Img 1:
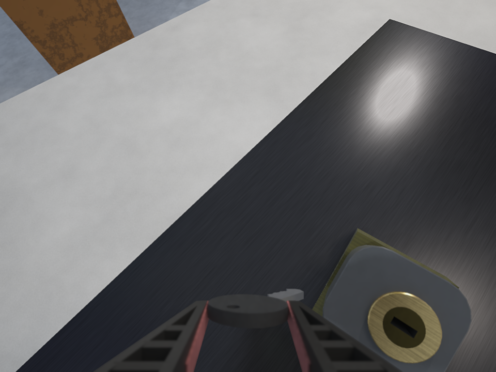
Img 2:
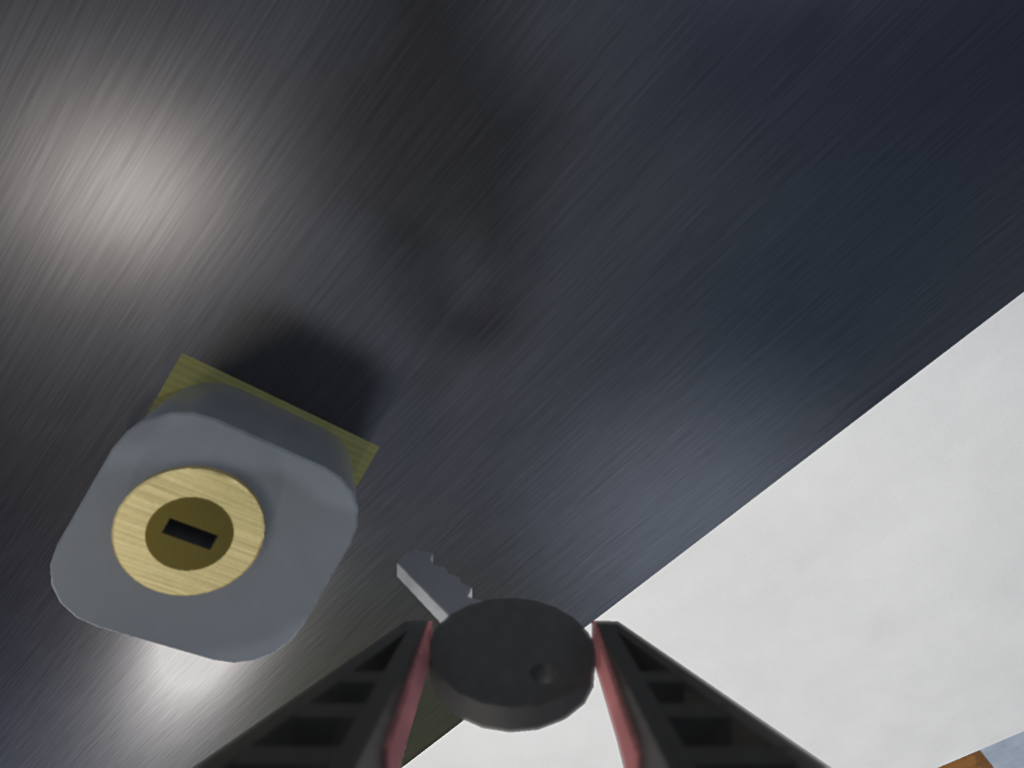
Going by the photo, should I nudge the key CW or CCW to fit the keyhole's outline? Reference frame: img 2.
Nudge it 30° CW.

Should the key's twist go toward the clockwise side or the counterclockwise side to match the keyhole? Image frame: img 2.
clockwise

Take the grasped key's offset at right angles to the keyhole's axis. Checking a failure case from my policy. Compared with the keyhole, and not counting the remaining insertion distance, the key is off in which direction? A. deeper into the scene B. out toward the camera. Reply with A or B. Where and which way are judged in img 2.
A

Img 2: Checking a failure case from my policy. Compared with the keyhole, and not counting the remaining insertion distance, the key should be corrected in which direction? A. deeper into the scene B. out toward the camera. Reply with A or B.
B

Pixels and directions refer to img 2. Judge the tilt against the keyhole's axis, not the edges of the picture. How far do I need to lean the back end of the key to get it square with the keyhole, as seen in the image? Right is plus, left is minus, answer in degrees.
-17°

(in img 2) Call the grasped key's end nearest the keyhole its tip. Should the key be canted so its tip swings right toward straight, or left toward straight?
Right

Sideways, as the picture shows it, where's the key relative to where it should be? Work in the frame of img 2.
Too far right

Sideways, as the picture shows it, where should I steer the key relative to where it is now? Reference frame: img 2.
Further left

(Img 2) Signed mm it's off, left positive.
-40.5 mm
